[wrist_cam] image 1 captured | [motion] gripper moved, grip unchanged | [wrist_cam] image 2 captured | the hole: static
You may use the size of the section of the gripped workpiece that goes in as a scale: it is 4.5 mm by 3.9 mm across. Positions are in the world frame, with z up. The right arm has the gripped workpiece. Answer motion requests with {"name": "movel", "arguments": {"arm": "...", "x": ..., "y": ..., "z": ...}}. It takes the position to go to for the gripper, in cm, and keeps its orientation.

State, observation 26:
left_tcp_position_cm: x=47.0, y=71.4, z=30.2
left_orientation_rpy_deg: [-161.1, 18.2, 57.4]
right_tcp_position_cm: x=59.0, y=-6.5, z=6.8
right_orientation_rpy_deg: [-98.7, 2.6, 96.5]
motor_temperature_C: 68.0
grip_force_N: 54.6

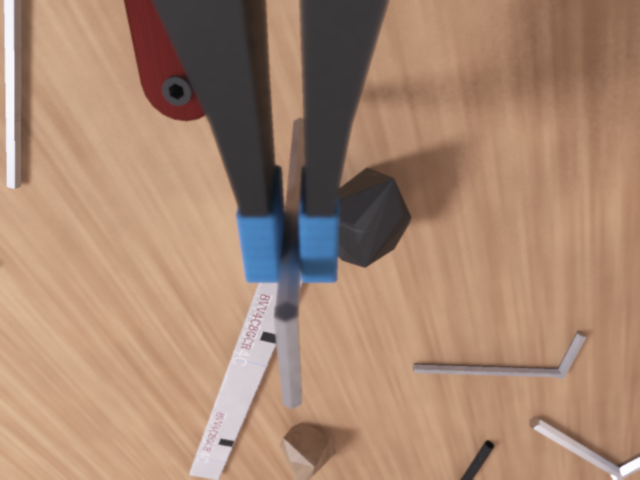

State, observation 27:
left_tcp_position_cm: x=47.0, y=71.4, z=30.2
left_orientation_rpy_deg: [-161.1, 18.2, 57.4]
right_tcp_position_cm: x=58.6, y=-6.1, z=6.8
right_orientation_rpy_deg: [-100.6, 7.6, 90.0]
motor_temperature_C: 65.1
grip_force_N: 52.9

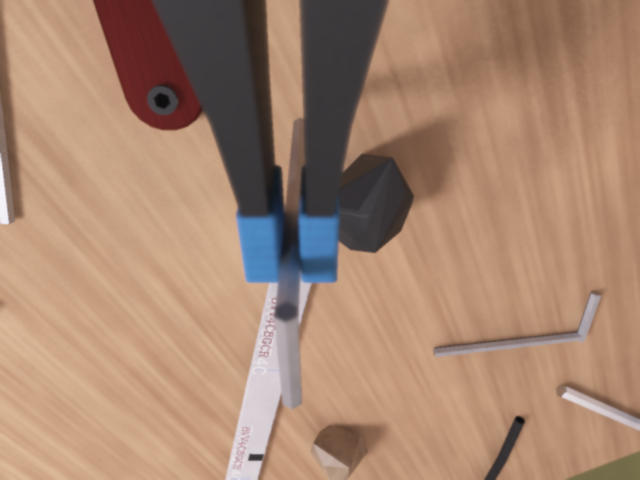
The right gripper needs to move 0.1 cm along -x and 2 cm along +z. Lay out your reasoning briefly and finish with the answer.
Now at x=58.6, y=-6.1, z=6.8
Move by x=-0.1, y=0.0, z=2.0
x: 58.6 - 0.1 = 58.5
y: -6.1 + 0.0 = -6.1
z: 6.8 + 2.0 = 8.8
Answer: {"name": "movel", "arguments": {"arm": "right", "x": 58.5, "y": -6.1, "z": 8.8}}
